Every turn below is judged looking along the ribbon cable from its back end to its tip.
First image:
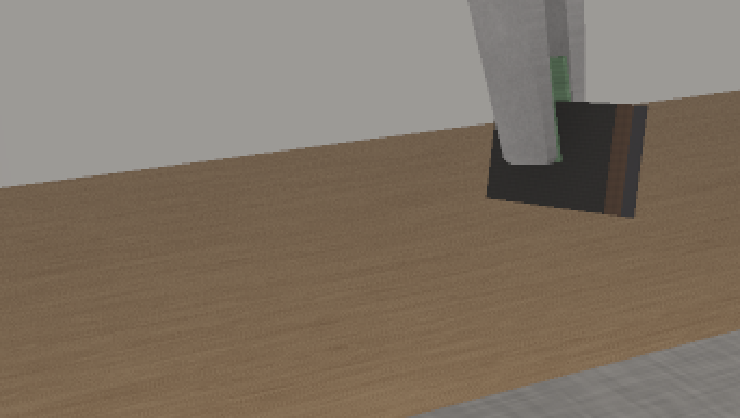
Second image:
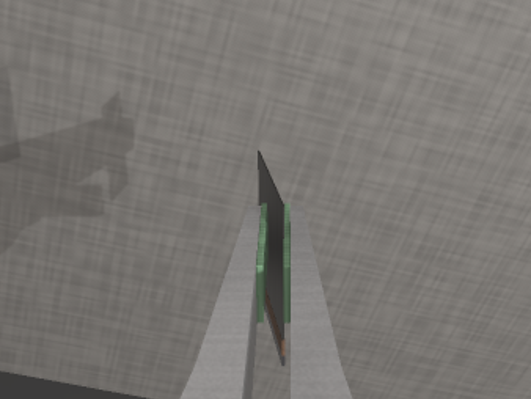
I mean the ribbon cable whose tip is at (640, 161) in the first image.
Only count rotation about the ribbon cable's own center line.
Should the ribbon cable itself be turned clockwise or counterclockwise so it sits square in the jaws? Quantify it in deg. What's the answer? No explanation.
clockwise, 16°
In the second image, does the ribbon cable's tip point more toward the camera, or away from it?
away
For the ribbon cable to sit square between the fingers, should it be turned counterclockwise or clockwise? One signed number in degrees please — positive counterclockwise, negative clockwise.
-16
